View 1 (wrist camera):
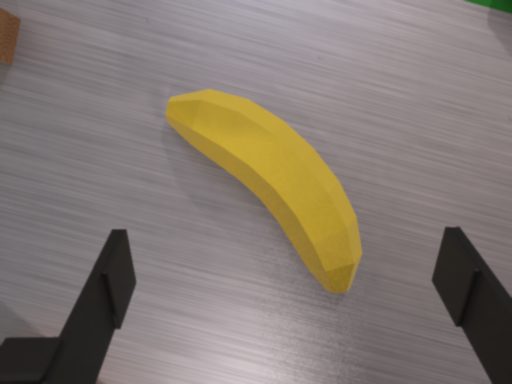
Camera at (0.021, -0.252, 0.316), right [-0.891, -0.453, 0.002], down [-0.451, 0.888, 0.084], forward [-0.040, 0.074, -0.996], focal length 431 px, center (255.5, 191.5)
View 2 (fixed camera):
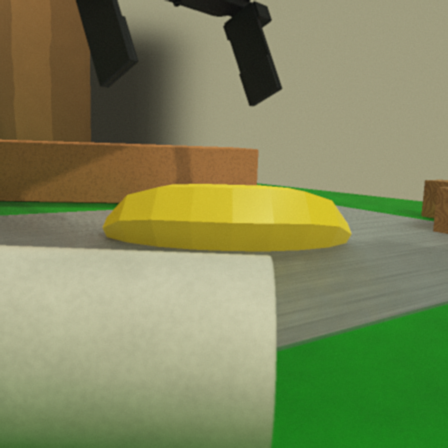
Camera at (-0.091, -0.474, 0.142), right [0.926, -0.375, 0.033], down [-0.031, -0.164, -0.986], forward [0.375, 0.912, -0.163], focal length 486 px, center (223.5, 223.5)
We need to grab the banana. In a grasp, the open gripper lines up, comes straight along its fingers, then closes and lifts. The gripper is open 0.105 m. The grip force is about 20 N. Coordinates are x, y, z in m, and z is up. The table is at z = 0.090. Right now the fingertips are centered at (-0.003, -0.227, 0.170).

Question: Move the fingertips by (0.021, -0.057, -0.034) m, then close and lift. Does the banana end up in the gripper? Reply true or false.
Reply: false
